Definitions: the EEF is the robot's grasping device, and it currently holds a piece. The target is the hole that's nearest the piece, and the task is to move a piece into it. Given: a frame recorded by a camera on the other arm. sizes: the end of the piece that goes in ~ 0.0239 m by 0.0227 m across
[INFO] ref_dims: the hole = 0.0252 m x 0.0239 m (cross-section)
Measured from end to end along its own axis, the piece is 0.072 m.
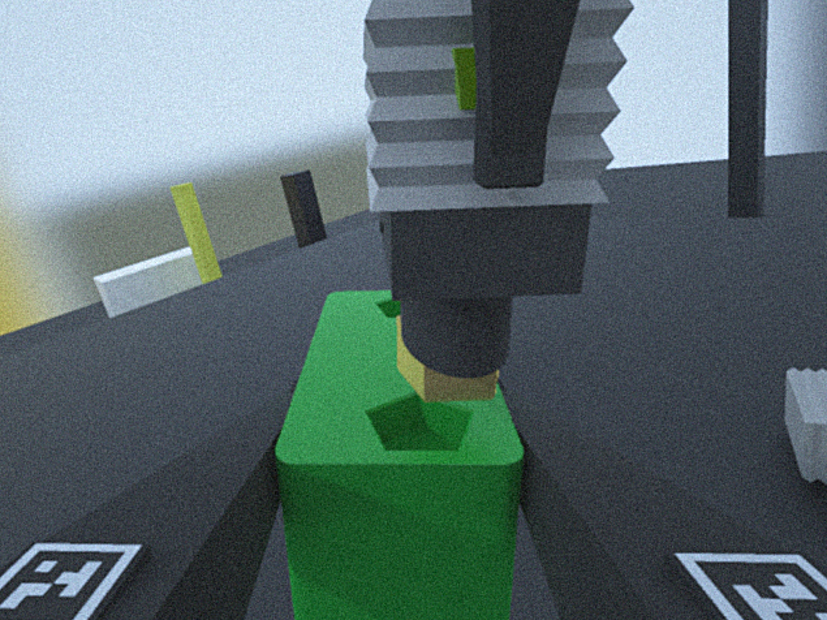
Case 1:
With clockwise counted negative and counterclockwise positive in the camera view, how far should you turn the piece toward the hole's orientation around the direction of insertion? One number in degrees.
-3.1°
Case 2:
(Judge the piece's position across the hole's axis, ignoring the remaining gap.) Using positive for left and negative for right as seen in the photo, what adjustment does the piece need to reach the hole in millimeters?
+7 mm
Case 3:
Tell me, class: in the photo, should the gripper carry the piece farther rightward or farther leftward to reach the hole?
It should carry it farther leftward.
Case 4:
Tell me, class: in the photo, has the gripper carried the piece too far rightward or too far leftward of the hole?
It has carried it too far rightward.
